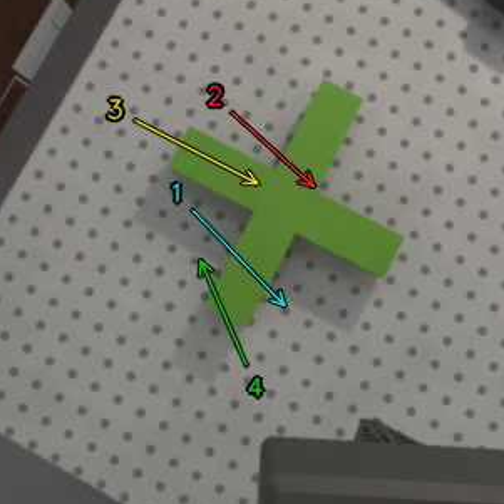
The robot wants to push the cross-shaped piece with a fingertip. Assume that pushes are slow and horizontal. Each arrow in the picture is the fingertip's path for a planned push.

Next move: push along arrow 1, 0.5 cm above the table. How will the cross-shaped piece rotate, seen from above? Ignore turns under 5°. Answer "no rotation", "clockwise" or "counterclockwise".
counterclockwise
